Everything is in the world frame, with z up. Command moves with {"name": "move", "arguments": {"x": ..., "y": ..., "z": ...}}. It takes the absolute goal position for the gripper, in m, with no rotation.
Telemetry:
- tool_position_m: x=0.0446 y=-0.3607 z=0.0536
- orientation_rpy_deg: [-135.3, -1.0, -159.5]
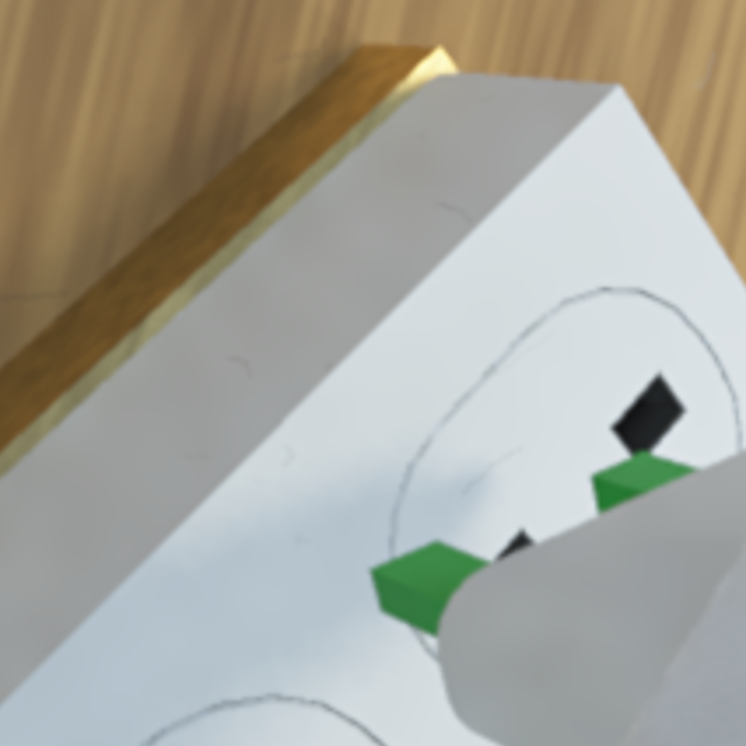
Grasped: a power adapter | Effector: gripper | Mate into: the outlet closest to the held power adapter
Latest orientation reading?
[-135.3, -1.0, -159.5]

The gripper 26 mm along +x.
{"name": "move", "arguments": {"x": 0.0706, "y": -0.3607, "z": 0.0536}}

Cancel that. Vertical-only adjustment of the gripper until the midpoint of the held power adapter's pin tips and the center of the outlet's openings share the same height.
{"name": "move", "arguments": {"x": 0.0446, "y": -0.3607, "z": 0.0394}}
